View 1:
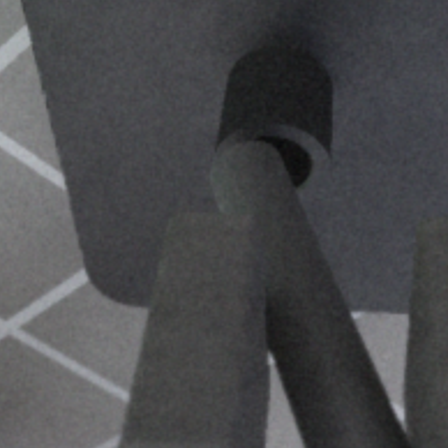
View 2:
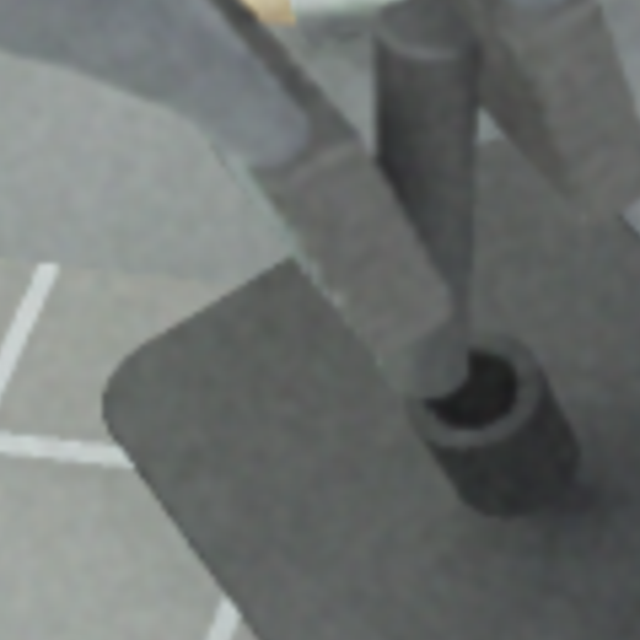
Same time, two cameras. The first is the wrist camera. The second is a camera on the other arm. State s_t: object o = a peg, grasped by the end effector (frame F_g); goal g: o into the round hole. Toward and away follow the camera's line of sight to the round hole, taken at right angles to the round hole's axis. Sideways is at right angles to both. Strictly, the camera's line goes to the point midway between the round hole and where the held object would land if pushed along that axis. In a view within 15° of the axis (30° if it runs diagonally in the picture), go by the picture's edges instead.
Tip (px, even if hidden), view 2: (423, 370)
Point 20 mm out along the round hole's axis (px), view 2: (383, 233)
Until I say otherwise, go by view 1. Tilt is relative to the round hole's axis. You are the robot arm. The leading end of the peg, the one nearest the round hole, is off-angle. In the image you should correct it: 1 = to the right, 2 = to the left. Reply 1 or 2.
1
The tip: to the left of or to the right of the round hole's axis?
Left
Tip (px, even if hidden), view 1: (244, 166)
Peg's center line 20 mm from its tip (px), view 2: (425, 172)
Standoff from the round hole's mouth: 2.2 mm
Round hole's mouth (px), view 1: (272, 168)
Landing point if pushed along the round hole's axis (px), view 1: (246, 149)
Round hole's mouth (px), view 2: (472, 388)
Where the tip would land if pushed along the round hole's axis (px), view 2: (432, 385)
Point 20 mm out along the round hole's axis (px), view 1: (253, 354)
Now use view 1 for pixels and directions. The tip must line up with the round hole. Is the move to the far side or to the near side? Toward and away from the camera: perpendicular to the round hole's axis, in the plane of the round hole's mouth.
Far side
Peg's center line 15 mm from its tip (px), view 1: (296, 297)
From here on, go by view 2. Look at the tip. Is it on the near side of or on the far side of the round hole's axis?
Far side
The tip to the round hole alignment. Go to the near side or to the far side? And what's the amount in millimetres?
2.0 mm to the near side
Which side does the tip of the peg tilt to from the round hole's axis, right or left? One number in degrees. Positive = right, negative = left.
-20.9
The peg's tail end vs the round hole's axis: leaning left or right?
Right
